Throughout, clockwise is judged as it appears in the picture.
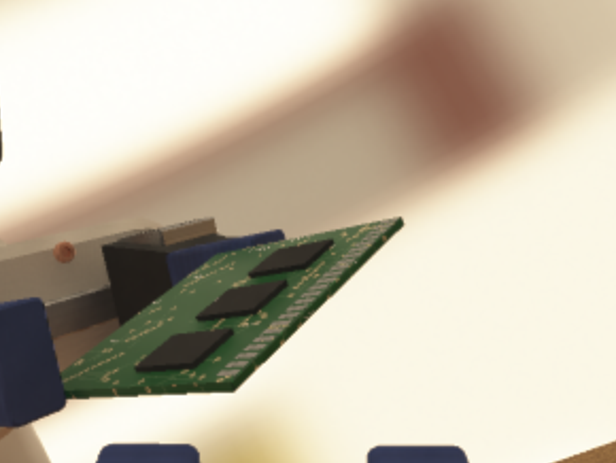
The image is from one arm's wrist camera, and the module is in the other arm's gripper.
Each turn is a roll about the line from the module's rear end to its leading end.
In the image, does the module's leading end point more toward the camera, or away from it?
Toward
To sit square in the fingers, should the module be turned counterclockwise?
No
